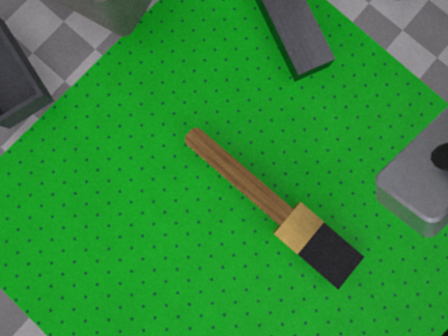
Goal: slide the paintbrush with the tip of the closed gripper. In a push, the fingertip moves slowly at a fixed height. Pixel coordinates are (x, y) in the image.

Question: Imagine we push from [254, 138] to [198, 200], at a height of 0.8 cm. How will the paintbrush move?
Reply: It slides, and turns counterclockwise by about 30° (seen from above).
